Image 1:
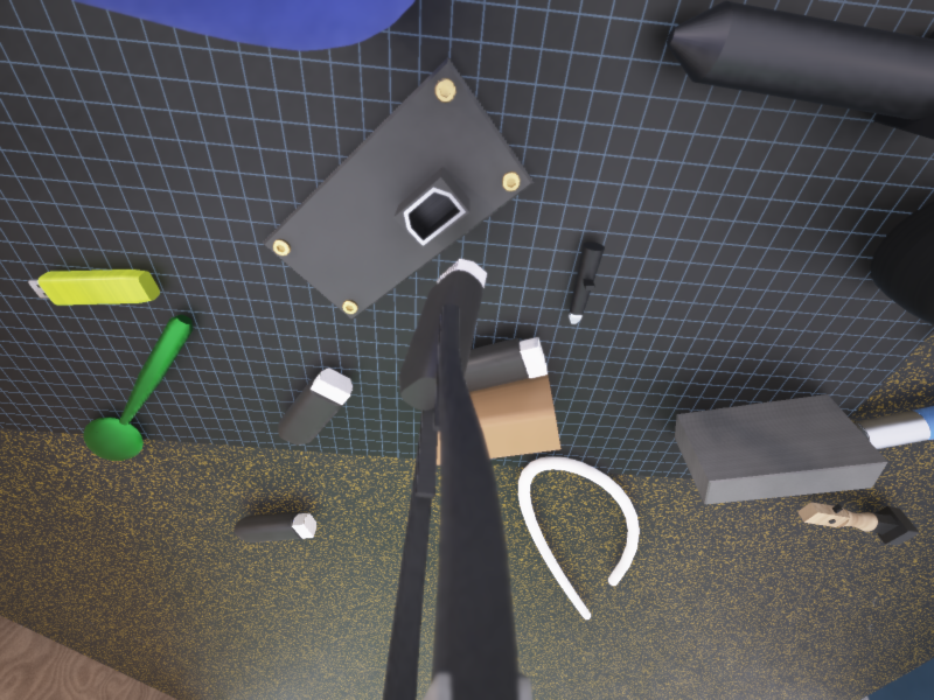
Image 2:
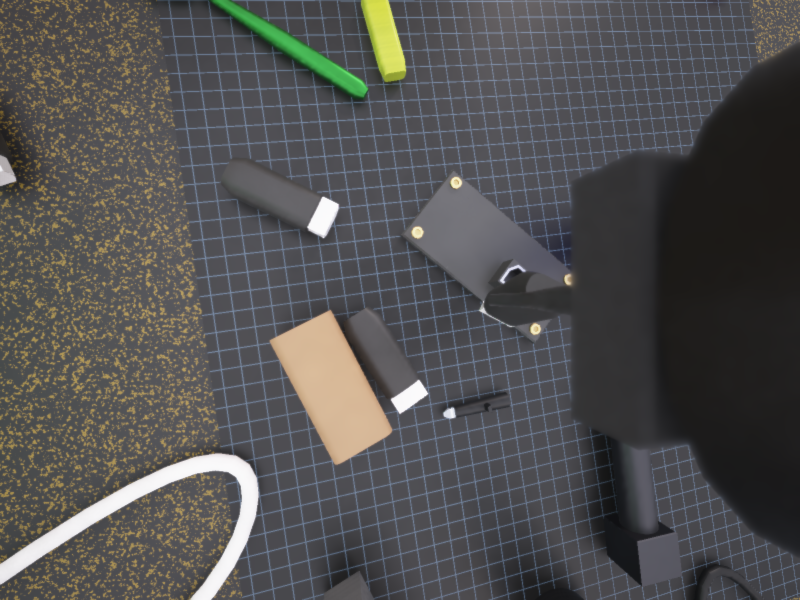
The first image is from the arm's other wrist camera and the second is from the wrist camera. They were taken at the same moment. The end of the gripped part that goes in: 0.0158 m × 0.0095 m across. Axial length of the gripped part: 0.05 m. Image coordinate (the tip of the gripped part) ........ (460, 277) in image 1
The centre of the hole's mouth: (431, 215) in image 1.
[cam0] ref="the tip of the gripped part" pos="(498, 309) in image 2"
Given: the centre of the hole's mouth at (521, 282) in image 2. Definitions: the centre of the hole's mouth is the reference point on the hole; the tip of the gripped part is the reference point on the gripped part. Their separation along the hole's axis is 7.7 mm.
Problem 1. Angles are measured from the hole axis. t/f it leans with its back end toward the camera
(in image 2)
true

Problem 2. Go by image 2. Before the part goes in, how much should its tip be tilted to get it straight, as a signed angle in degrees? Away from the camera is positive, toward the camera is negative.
-7.0°

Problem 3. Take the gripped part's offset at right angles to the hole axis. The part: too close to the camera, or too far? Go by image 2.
Too close

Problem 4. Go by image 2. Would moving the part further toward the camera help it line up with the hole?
No

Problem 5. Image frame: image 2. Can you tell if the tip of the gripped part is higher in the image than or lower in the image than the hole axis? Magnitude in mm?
lower, 12 mm

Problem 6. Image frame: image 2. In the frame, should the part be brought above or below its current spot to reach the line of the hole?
Above

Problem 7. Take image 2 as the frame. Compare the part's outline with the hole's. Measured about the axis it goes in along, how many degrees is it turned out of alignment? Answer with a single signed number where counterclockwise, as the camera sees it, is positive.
+9.1 degrees

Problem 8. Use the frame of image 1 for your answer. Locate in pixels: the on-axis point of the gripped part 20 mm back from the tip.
(448, 316)

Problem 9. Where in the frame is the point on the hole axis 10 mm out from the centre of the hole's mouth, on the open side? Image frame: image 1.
(428, 227)

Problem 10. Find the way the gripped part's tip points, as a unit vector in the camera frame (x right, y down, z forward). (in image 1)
[0.16, -0.70, 0.70]

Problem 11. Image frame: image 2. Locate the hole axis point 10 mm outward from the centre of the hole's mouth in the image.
(532, 280)

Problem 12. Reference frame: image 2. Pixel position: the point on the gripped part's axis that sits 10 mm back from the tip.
(506, 306)

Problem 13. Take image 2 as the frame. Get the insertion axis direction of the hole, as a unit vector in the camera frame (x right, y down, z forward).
[-0.18, 0.03, 0.98]

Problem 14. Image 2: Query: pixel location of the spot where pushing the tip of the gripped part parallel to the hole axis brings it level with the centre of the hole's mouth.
(491, 309)

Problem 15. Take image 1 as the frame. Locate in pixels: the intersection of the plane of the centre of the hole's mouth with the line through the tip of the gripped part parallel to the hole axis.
(460, 266)
